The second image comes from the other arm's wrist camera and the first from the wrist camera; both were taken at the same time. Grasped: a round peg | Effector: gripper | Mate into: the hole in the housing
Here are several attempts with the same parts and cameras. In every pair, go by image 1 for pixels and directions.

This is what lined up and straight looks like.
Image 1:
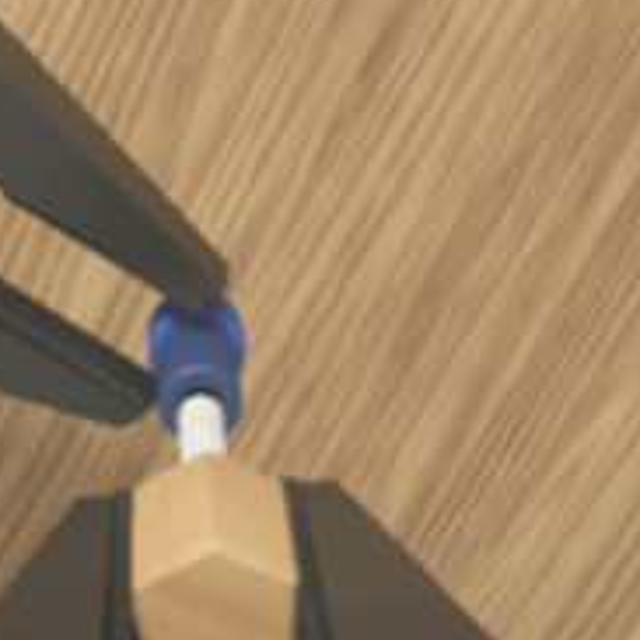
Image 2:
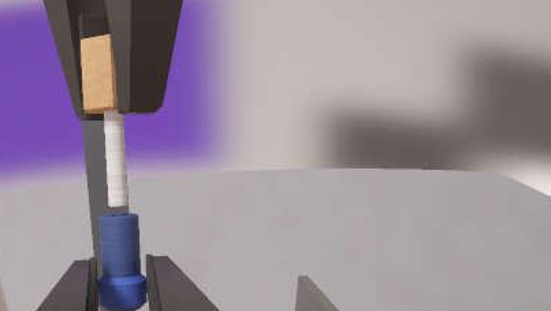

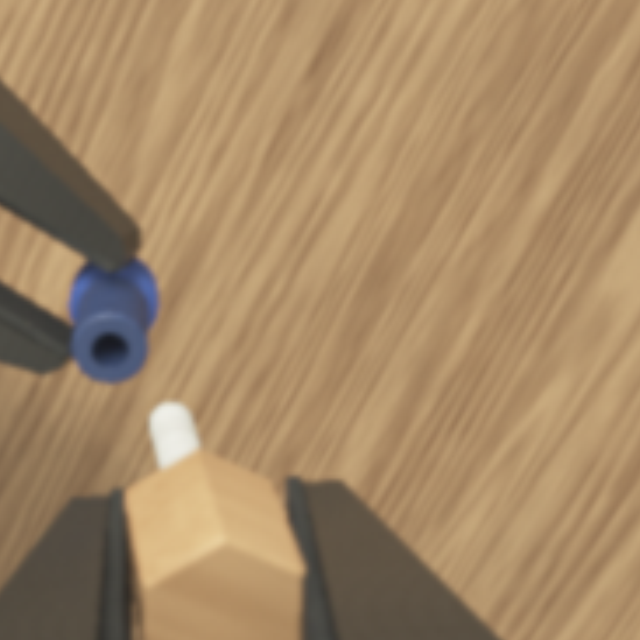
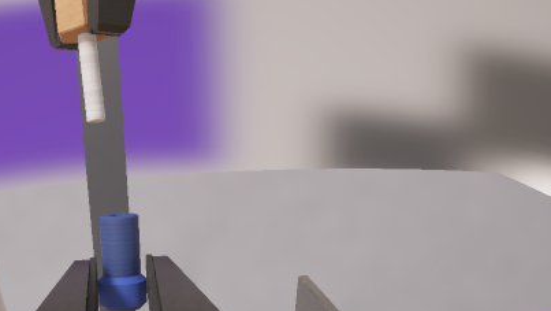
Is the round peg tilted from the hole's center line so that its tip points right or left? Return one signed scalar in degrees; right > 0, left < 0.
-6
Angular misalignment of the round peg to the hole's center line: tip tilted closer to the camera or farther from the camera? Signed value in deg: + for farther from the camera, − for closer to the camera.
1
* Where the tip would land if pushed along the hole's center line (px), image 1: (168, 342)
